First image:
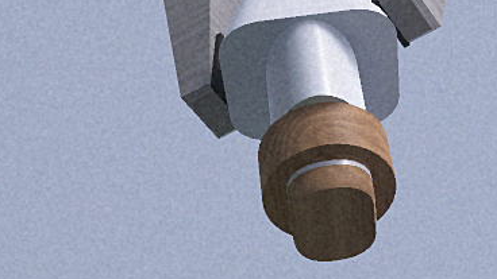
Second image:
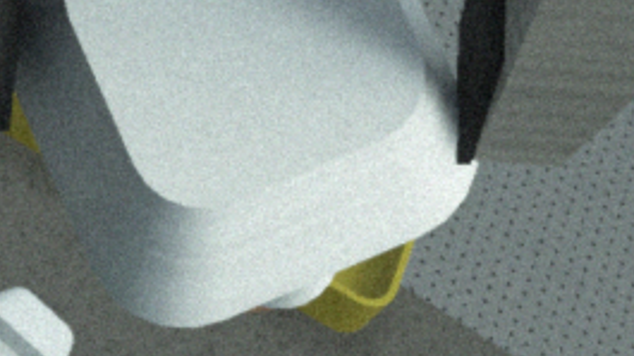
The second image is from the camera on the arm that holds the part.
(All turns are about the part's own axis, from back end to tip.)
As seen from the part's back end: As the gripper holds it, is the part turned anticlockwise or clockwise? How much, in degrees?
Anticlockwise, 28°

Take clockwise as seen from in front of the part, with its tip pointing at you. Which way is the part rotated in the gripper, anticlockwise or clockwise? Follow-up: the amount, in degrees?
Clockwise, 28°

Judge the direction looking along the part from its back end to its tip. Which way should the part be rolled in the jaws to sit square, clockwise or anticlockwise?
Clockwise

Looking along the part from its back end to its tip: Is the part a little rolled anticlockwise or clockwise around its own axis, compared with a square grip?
Anticlockwise
